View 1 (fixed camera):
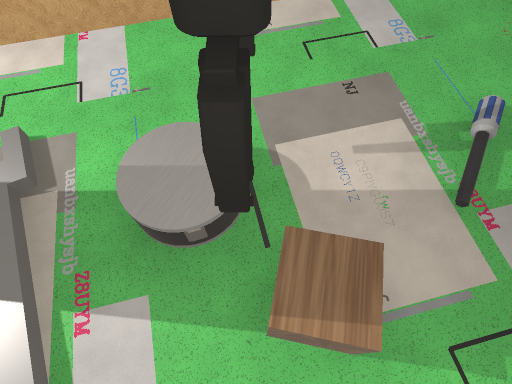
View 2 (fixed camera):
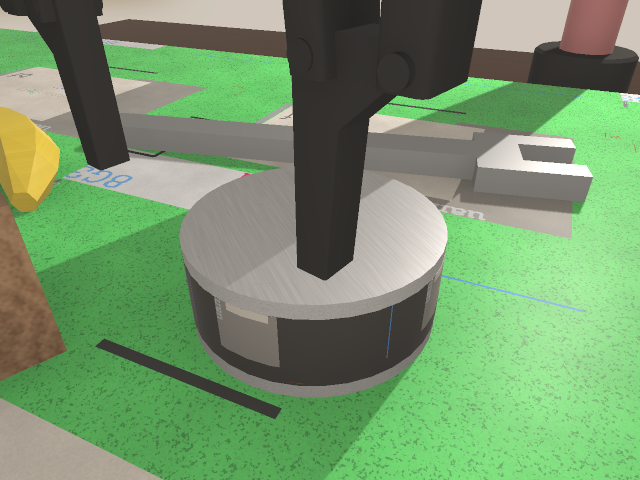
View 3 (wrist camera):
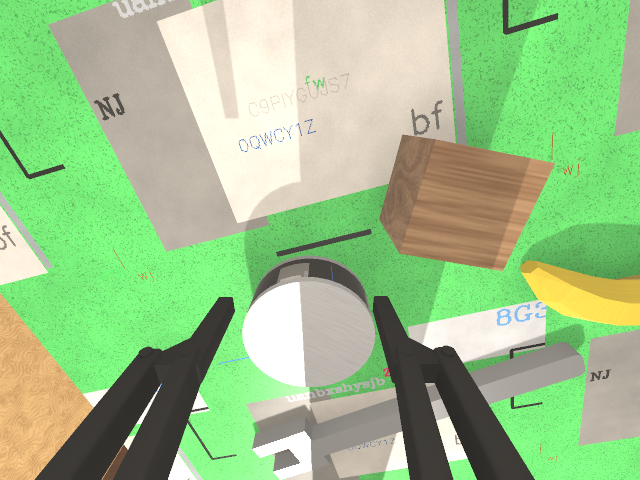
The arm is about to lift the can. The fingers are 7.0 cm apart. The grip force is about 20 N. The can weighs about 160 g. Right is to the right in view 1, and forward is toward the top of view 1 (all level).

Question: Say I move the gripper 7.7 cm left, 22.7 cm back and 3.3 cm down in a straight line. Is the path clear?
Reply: Yes
